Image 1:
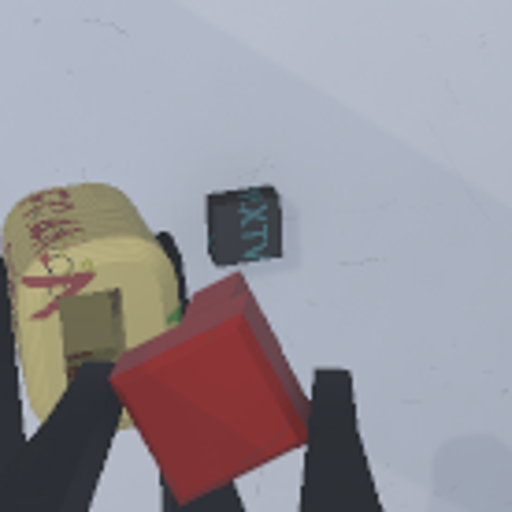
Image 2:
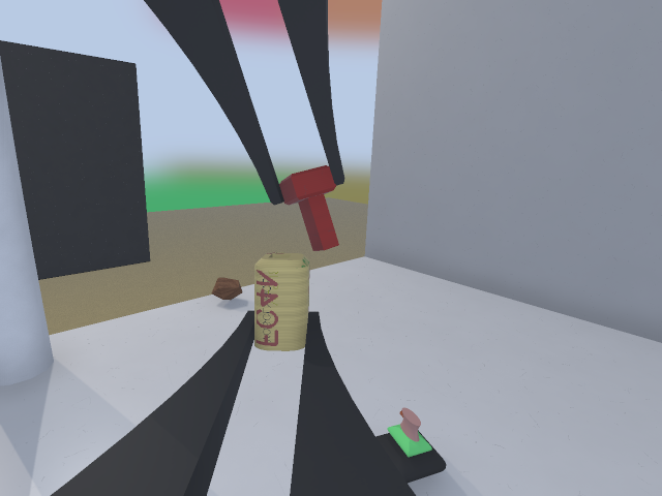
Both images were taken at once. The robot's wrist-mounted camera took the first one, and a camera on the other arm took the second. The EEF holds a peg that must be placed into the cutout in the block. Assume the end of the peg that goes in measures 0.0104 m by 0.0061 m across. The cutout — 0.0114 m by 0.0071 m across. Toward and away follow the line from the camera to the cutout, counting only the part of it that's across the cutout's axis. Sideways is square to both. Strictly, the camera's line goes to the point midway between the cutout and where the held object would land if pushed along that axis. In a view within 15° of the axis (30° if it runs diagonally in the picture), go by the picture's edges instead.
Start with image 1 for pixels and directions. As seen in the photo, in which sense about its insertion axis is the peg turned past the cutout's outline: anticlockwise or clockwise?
anticlockwise
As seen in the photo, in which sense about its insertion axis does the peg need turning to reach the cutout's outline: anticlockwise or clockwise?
clockwise
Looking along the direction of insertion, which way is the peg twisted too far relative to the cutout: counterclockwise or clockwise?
counterclockwise
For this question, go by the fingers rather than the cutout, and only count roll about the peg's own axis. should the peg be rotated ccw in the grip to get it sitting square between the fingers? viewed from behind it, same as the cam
no
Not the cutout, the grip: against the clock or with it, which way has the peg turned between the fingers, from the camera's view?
against
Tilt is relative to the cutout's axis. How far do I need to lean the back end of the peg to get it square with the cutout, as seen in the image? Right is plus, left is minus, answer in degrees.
17°
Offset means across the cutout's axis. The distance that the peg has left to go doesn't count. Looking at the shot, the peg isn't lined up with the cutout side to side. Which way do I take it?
Left
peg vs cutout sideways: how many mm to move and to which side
15 mm, left
